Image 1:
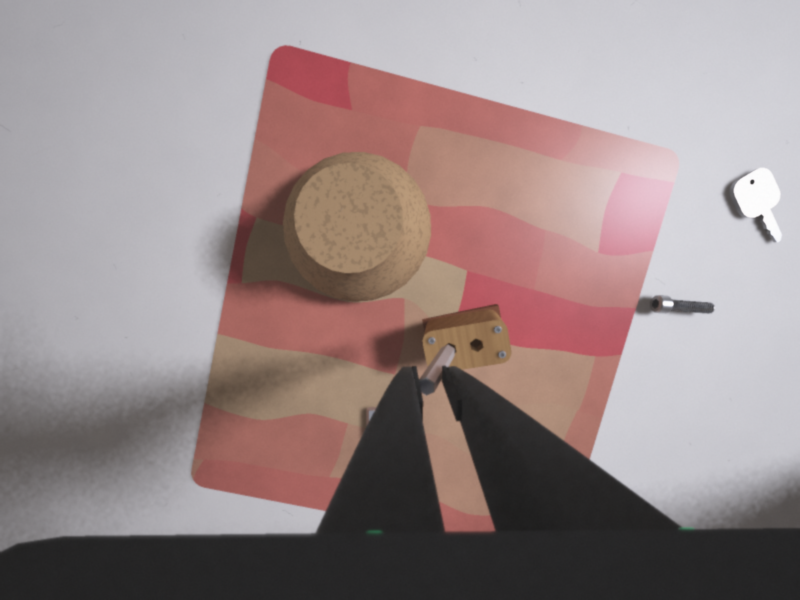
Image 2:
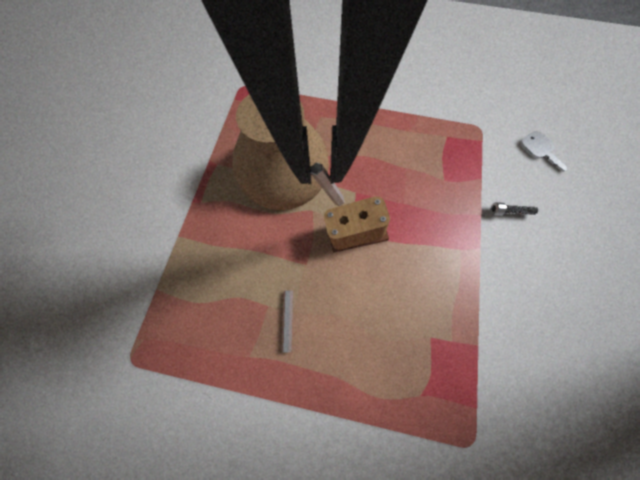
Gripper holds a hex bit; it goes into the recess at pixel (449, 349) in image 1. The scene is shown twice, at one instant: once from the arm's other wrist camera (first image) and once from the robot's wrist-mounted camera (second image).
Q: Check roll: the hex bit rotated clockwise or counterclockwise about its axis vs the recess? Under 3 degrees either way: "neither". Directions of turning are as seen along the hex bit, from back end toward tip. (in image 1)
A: Clockwise
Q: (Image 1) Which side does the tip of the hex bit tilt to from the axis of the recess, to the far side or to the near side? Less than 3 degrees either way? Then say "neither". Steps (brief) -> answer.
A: Tip at (447, 351)
30 mm back along its center line: (435, 371)
If it were straight, that would be at (448, 370)
The difference has a component of 1.2 px to the far side
At about 2.18 px/mm, that's 1.2 / 2.18 = 0.6 mm
Its back end leans asin(0.6 / 30) = 1° that way, so its tip points to the near side
Answer: neither
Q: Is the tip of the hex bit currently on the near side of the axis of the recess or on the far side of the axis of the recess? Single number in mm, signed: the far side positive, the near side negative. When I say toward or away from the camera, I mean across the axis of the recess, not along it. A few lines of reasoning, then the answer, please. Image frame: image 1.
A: Image 1: tip at (447, 351), recess at (449, 349)
Image 2: tip at (339, 201), recess at (344, 220)
Let g be the gap along the axis, d the offset away from image 1's camera, and s the offset to the right in image 1
s ≈ -1.1 mm
In image 1 it looks 1.0 mm out along the axis: 0.27 g + 0.96 d + 0.01 s = 1.0
In image 2 it looks 13.5 mm out along the axis: 0.35 g - 0.93 d - 0.07 s = 13.5
Solving: g = 23.6 mm, d = -5.6 mm
Answer: -5.6
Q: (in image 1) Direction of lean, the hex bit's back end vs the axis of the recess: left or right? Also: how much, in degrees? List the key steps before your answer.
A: Tip at (447, 351)
30 mm back along its center line: (435, 371)
If it were straight, that would be at (448, 370)
The difference has a component of 12.7 px left
At about 2.28 px/mm, that's 12.7 / 2.28 = 5.6 mm
Its back end leans asin(5.6 / 30) = 11° that way, so its tip points right
Answer: 11 degrees left
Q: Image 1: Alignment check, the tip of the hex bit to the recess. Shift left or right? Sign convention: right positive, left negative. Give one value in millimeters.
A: 1.1
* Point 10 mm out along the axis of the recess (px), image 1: (450, 354)
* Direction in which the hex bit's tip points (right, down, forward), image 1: [0.30, -0.16, 0.94]
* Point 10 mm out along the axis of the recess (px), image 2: (343, 215)
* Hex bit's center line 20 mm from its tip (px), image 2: (331, 189)
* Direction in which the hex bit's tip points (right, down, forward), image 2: [0.33, 0.23, 0.92]
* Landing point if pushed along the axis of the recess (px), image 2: (342, 213)
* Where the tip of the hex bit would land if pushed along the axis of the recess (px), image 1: (447, 340)
